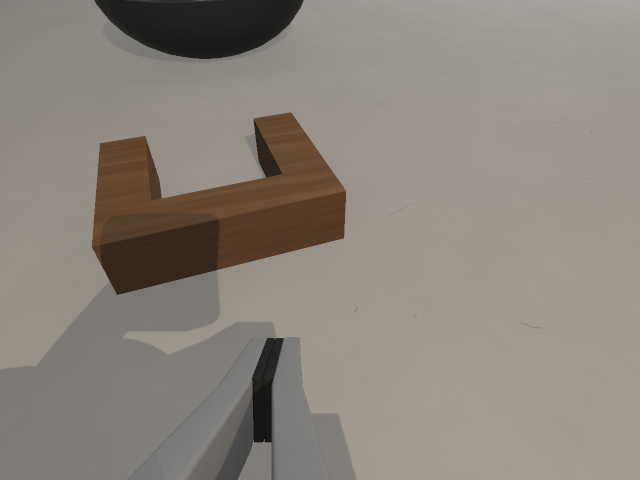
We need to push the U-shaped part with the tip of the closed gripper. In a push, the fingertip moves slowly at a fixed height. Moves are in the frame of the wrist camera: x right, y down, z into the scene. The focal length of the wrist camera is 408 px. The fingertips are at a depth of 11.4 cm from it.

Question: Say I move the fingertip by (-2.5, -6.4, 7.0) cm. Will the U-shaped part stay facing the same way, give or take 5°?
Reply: No
